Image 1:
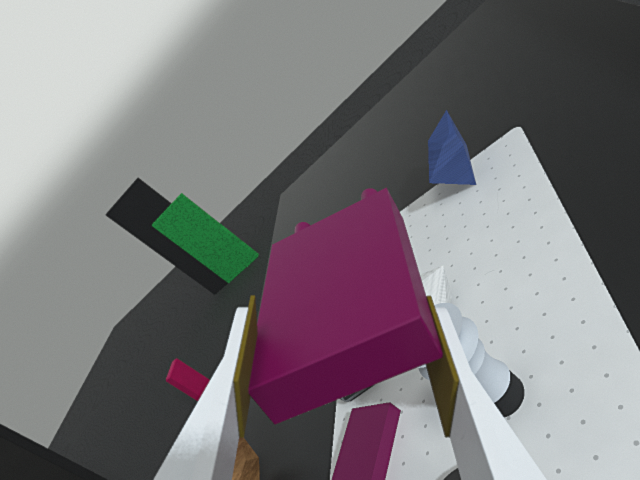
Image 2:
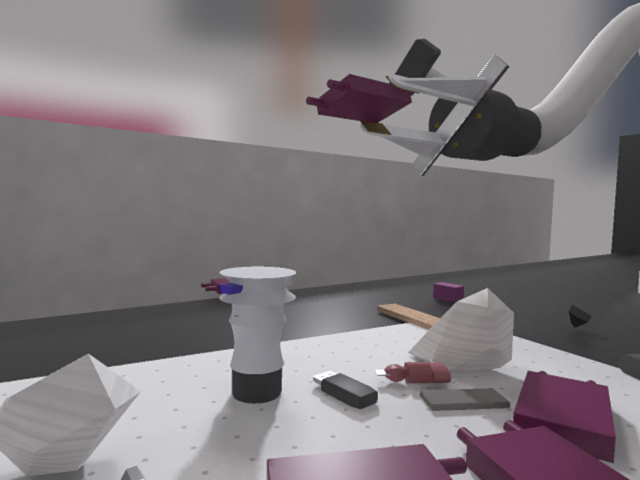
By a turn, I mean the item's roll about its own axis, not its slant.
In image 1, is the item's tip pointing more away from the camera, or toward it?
Away
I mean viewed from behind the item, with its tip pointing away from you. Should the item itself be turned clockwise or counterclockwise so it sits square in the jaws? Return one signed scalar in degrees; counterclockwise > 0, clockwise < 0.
-29
